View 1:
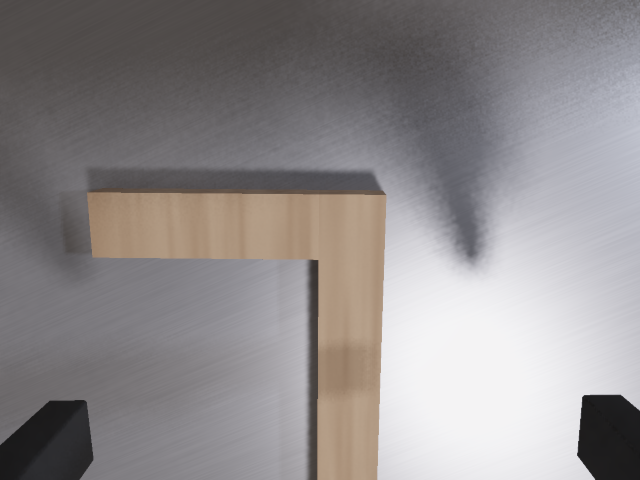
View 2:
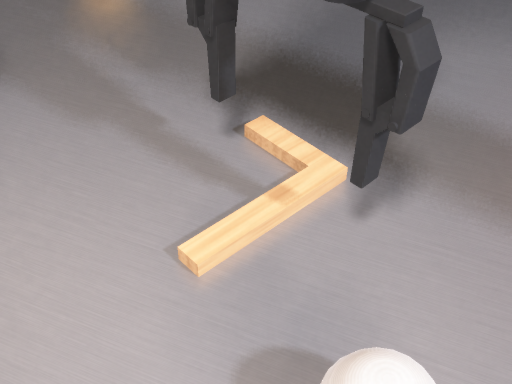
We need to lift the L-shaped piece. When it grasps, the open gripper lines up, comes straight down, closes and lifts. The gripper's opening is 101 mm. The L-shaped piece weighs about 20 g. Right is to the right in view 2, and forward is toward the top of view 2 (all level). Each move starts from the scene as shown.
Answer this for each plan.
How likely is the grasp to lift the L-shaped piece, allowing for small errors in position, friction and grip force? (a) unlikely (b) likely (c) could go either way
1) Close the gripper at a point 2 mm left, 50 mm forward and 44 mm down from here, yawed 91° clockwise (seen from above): b
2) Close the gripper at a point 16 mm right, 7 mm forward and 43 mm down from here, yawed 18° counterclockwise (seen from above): c
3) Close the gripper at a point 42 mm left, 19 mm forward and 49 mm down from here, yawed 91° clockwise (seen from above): a
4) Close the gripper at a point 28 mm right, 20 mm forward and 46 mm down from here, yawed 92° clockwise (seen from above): a
